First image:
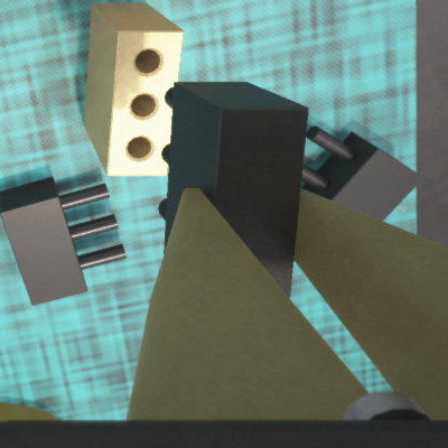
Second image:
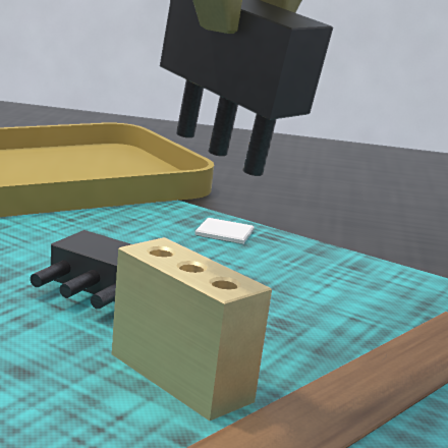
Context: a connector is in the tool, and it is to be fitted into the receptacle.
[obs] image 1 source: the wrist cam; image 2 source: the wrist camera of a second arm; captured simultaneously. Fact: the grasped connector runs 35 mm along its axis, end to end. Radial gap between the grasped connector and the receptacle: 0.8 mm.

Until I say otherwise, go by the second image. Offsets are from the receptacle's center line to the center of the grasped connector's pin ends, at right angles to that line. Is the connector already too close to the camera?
No
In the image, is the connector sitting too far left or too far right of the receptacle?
Right
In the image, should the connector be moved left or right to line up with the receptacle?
Left
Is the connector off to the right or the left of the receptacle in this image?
The right
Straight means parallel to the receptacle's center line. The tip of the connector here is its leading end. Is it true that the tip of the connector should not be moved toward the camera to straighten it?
No
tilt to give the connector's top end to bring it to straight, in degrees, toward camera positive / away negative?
-6°
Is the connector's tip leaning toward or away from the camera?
It's leaning away from the camera.
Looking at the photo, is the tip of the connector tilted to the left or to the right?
To the left.
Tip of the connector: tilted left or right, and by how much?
Left by 5°
